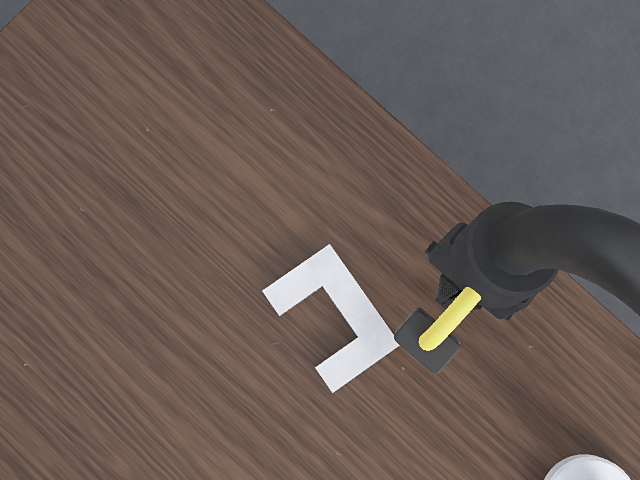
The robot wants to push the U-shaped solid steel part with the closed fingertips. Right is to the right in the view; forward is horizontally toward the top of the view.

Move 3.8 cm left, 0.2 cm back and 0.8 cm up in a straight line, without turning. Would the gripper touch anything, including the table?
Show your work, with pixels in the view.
Path of the gripper's tip: [446, 297] to [405, 299]
Height above the table: 6.9 cm to 7.7 cm
Nothing is in the way.
Answer: No.
